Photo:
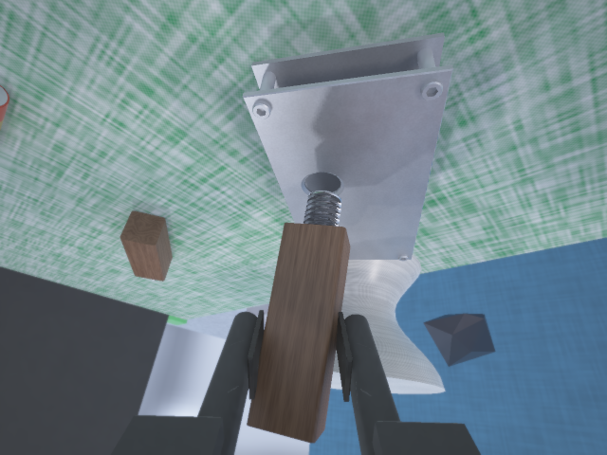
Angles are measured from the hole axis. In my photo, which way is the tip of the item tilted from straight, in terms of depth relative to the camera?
Toward the camera
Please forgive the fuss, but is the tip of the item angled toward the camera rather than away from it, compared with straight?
Yes
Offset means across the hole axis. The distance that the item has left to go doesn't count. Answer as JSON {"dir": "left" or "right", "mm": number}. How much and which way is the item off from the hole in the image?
{"dir": "right", "mm": 1.5}
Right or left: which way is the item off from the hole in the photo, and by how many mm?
Right, 1.5 mm
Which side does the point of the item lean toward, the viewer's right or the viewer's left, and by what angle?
The viewer's right, 4.8°
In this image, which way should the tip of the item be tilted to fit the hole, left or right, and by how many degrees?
Left, 4.8 degrees
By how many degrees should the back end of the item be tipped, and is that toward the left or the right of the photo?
4.8°, toward the right.
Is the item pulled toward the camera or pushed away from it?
pulled
